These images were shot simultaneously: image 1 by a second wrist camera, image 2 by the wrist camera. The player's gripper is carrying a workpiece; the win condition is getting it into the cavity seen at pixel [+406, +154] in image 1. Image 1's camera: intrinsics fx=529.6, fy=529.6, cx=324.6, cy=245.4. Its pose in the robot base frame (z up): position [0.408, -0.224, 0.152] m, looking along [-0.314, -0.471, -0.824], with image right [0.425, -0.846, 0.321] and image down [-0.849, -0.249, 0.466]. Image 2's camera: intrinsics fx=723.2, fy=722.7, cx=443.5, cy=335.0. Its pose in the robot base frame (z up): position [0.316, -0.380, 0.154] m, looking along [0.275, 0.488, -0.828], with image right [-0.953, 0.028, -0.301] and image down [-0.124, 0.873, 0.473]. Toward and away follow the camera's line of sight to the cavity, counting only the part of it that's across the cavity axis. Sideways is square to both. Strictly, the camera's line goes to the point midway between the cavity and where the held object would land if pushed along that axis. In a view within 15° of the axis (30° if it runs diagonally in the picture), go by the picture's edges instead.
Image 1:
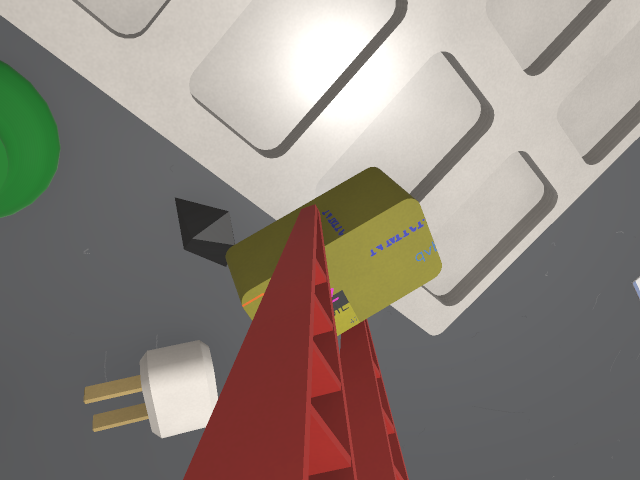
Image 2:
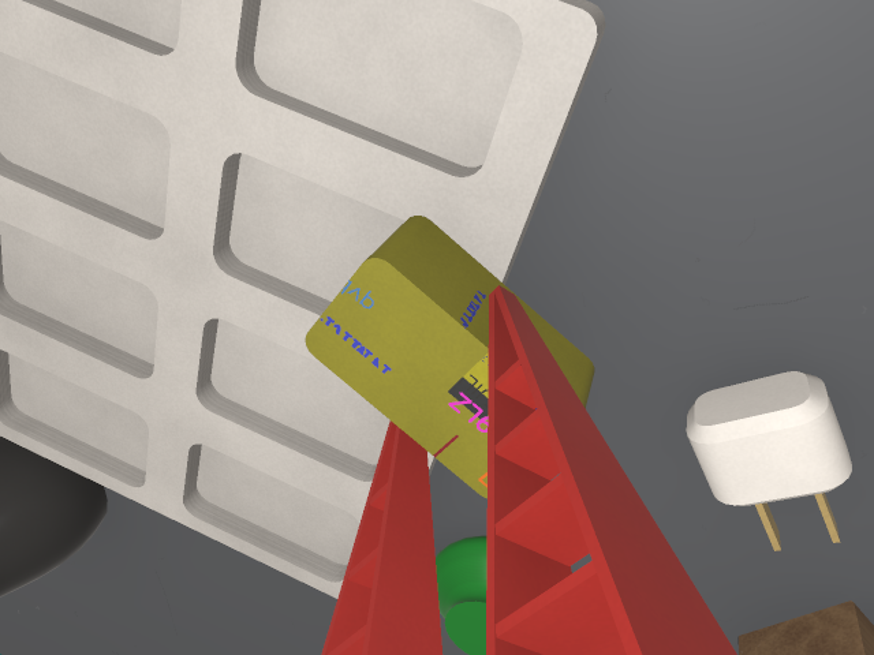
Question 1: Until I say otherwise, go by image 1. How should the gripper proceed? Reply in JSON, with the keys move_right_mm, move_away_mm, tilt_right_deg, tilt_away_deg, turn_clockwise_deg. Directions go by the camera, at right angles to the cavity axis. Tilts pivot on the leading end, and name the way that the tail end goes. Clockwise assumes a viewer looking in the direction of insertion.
{"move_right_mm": 38.3, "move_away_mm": -0.2, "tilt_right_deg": 0, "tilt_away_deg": 0, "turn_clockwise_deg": -20}
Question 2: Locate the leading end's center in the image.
[319, 243]
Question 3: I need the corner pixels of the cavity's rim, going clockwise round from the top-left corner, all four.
[443, 42], [500, 117], [375, 249], [307, 193]
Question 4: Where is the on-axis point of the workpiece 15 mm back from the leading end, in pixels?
[336, 267]
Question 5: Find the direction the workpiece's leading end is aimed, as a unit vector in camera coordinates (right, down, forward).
[-0.32, -0.47, 0.82]
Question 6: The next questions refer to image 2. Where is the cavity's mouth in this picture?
[325, 255]
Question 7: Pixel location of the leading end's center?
[470, 331]
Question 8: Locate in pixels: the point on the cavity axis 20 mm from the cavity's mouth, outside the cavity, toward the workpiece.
[284, 292]
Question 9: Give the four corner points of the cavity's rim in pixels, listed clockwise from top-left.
[225, 145], [457, 242], [418, 358], [210, 267]
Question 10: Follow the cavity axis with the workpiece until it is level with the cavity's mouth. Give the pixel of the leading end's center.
[471, 328]
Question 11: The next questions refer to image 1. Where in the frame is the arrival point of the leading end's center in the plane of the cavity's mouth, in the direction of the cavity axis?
[318, 241]
